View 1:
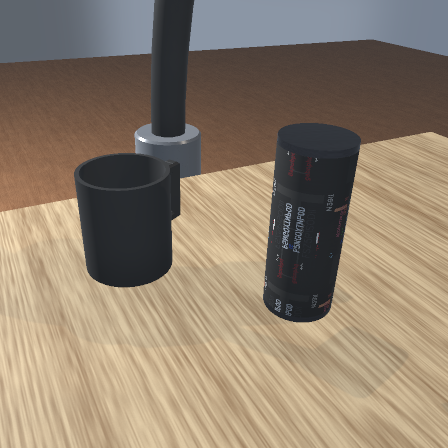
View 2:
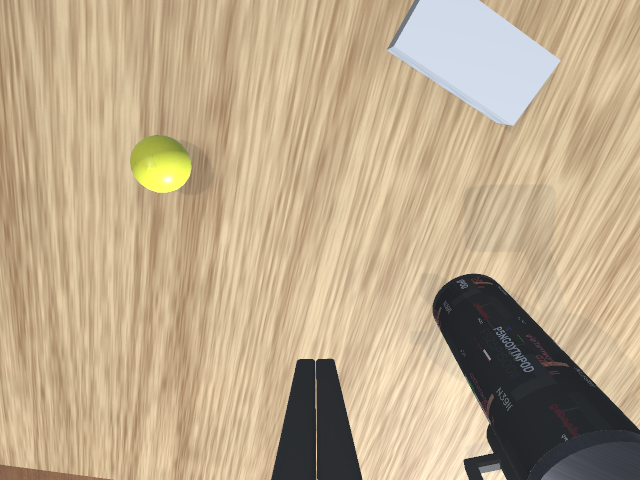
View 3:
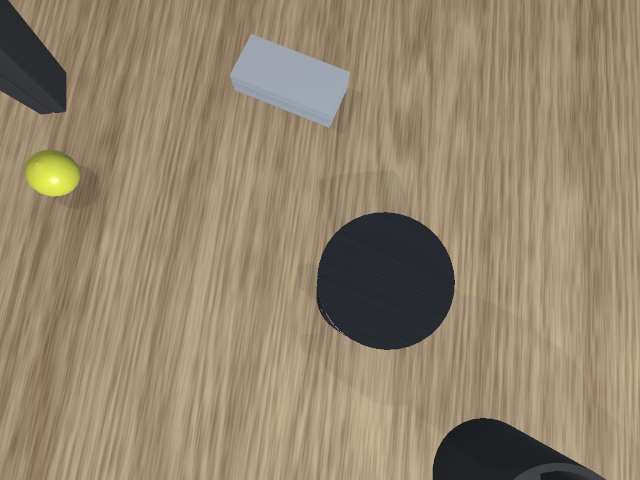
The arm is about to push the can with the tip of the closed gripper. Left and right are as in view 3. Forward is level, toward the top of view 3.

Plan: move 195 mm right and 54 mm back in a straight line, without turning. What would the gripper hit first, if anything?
Nothing
